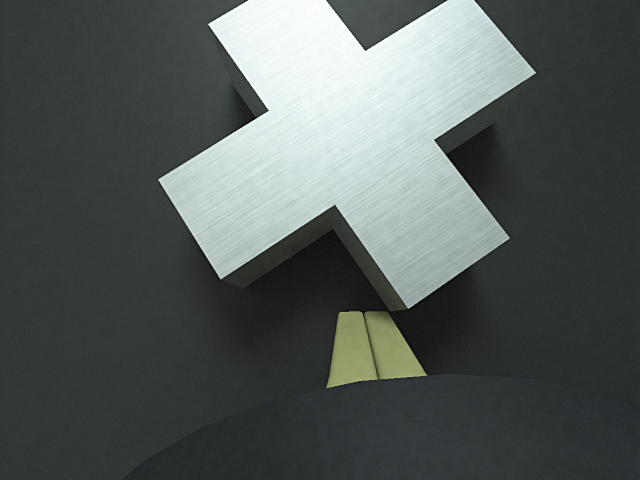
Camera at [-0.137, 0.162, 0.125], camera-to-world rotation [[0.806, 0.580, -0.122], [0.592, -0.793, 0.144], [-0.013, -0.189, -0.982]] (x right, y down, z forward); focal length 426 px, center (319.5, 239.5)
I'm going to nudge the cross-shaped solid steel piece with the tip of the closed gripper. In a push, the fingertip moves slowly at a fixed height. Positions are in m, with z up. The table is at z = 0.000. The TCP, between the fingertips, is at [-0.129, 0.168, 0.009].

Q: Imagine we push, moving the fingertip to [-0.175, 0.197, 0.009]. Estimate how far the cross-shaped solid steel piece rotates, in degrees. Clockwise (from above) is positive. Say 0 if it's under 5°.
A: 23
